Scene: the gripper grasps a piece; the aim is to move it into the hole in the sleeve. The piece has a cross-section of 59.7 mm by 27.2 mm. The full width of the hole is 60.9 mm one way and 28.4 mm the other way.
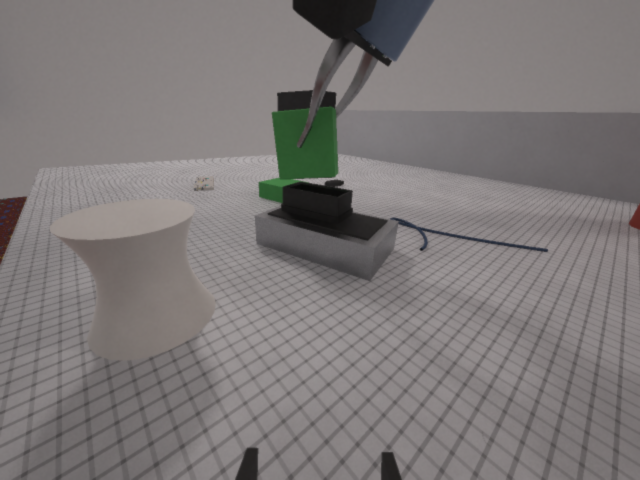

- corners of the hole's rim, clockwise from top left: [286, 186], [301, 182], [348, 190], [336, 196]
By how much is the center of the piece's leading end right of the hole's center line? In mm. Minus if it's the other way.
-8.7
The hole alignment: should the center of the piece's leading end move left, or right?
right
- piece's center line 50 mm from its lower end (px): [305, 127]
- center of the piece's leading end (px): [309, 176]
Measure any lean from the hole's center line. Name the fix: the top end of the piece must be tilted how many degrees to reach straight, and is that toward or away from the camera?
3 degrees toward the camera
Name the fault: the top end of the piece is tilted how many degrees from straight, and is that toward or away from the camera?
3 degrees away from the camera
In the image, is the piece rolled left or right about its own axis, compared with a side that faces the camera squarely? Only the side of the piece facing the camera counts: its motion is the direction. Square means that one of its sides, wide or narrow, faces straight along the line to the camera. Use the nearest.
left
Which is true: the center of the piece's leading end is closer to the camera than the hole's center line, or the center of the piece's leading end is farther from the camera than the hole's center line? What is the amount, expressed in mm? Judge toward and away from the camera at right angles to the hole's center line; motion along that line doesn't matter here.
Hard to tell from this view: somewhere between 2.0 mm farther and 21.0 mm farther. A closer look or another angle would help.
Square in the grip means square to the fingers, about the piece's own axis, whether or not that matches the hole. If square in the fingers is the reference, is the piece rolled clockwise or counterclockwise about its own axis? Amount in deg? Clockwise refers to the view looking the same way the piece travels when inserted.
counterclockwise, 18°
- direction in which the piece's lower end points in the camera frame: [0.06, 0.93, 0.36]
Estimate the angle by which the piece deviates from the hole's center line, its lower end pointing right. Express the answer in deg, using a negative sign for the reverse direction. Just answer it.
6
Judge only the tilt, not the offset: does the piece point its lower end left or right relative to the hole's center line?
right
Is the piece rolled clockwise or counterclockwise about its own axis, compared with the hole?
counterclockwise
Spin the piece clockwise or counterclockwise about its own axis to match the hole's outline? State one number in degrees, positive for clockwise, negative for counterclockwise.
20
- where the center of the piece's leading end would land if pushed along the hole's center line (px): [309, 186]
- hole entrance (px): [317, 188]
